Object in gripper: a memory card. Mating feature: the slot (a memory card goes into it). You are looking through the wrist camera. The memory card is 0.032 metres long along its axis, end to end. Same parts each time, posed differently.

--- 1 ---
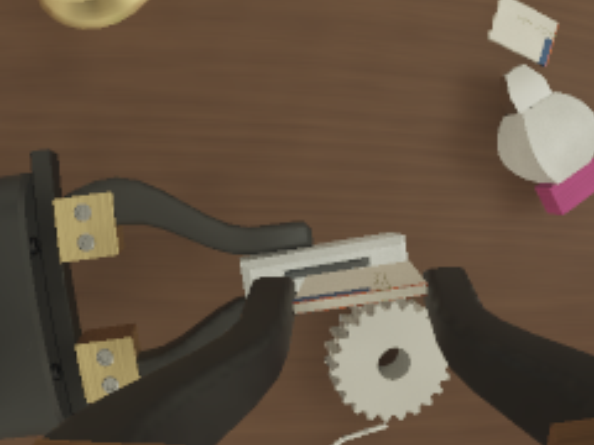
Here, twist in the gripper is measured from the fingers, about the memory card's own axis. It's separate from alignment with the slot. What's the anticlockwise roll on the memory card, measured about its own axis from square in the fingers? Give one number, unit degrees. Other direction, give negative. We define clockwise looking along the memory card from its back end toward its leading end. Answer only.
5
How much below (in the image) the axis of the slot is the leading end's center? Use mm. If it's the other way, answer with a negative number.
-2
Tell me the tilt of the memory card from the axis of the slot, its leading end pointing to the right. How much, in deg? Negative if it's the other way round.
12
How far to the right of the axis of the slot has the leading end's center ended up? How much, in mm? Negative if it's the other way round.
2
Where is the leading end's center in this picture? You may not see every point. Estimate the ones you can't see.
(358, 272)
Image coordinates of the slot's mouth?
(327, 268)

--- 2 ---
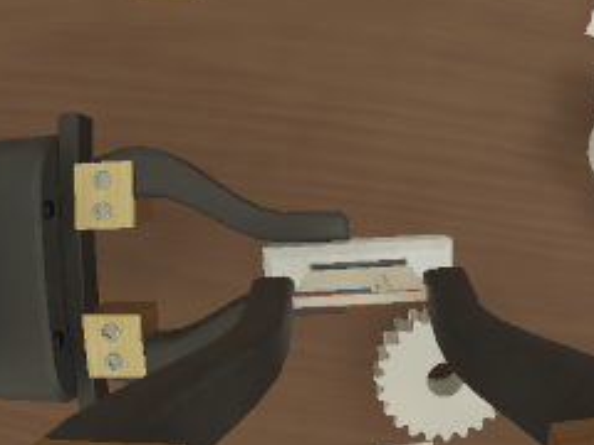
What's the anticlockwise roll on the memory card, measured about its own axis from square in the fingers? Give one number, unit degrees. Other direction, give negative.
0
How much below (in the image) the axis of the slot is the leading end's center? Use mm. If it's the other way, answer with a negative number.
0
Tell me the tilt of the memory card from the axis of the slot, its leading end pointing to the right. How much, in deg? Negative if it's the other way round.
0
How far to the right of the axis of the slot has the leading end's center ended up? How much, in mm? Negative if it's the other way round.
0
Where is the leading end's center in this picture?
(358, 272)
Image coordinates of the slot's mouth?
(358, 266)

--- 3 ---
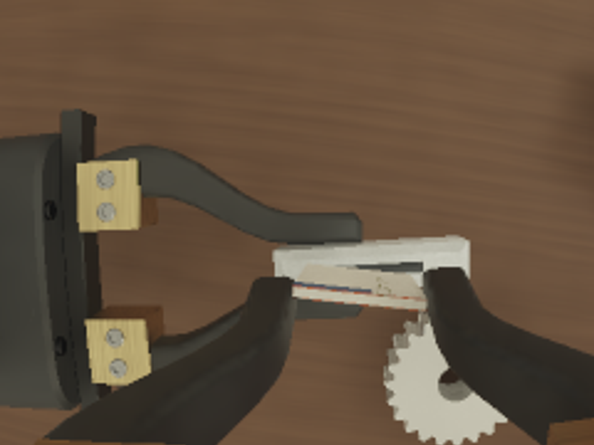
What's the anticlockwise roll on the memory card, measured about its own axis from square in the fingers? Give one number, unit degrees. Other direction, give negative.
-9
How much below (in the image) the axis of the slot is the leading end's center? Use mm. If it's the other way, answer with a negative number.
0
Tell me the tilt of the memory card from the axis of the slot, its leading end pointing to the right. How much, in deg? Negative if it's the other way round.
0
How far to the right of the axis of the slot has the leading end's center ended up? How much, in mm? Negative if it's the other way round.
-3
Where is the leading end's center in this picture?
(358, 273)
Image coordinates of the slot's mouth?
(372, 269)

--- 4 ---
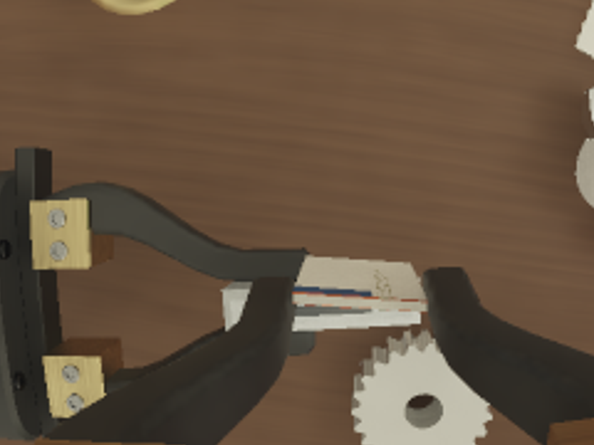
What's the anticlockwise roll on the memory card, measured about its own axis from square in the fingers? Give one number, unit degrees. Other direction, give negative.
-7
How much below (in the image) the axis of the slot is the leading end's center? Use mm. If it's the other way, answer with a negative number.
-11
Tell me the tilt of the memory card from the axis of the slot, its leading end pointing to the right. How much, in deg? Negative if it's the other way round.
0
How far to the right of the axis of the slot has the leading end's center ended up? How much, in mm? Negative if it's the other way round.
9
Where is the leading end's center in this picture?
(358, 263)
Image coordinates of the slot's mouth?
(320, 310)

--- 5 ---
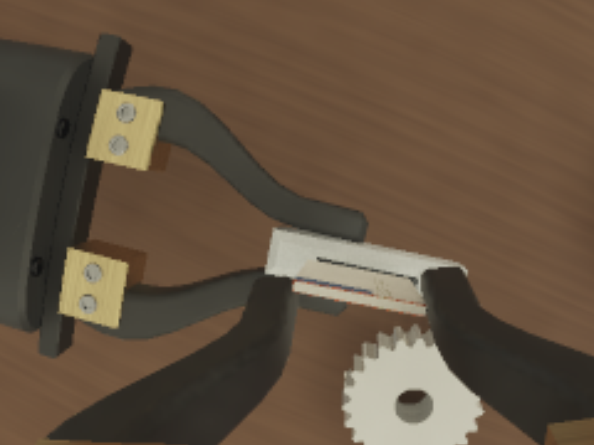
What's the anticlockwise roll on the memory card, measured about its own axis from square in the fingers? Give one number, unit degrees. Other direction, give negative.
-14
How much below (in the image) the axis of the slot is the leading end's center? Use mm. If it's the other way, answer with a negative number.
0
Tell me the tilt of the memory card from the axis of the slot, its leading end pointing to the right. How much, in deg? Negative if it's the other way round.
0
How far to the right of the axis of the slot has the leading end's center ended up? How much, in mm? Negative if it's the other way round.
-2
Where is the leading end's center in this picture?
(358, 273)
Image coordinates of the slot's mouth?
(366, 273)
